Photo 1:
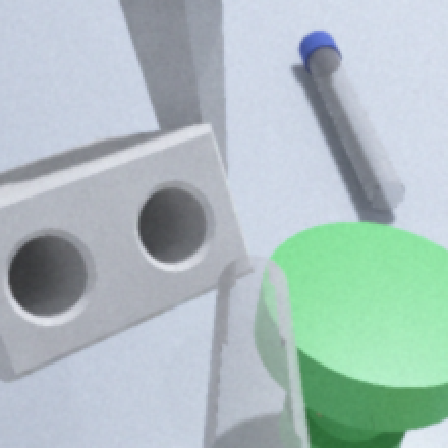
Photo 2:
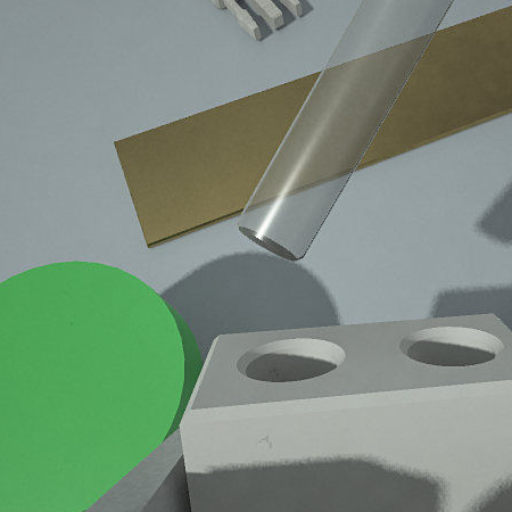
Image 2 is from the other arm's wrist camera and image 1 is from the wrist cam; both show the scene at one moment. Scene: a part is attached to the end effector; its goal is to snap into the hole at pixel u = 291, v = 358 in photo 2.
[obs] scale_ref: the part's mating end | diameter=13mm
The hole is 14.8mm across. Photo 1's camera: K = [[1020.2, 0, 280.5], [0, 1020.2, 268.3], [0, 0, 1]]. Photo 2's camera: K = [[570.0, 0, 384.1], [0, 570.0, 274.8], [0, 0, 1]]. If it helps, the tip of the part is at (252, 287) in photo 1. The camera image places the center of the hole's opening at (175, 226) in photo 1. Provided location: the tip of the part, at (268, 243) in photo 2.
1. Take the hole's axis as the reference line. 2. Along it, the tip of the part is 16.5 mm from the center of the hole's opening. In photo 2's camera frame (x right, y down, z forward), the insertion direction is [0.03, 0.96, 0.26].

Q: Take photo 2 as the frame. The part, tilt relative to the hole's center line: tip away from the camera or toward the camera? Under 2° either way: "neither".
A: neither
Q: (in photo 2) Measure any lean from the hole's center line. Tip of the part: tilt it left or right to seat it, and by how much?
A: Right by 34°
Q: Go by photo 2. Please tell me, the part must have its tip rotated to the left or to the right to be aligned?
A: To the right.
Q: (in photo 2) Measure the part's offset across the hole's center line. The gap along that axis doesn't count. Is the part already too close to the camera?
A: No
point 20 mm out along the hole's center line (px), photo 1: (228, 228)
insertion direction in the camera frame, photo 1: [-0.55, -0.05, 0.83]
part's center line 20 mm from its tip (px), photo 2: (326, 143)
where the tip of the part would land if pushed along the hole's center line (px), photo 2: (276, 332)
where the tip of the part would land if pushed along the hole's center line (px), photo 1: (208, 281)
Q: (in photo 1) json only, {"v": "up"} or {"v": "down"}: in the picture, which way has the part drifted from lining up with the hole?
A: {"v": "down"}
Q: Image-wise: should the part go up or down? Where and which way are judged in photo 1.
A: Up
